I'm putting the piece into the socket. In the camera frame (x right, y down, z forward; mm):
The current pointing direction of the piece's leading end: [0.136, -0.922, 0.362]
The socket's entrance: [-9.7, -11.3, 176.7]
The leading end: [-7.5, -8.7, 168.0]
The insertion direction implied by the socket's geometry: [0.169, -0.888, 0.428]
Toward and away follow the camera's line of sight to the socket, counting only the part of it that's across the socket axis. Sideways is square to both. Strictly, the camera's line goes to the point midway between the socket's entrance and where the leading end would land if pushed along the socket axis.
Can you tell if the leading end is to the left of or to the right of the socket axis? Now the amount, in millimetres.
2.2 mm right

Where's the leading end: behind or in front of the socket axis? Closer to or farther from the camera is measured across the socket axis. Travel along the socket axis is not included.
In front

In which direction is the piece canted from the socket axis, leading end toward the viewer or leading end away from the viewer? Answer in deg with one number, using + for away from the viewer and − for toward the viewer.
-4

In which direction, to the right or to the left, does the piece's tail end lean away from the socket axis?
Right
